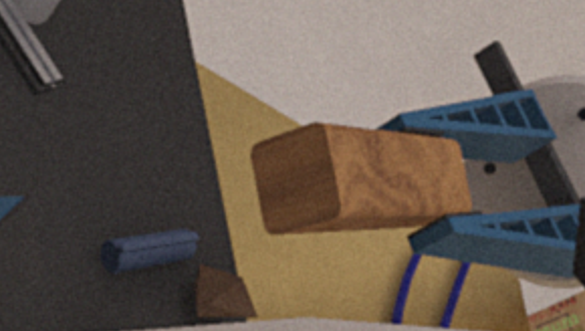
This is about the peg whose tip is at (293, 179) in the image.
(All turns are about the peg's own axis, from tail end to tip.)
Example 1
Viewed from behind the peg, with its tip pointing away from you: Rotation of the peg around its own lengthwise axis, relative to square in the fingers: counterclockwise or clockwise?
Counterclockwise

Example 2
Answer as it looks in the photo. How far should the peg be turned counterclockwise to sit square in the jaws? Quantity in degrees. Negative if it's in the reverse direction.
+14
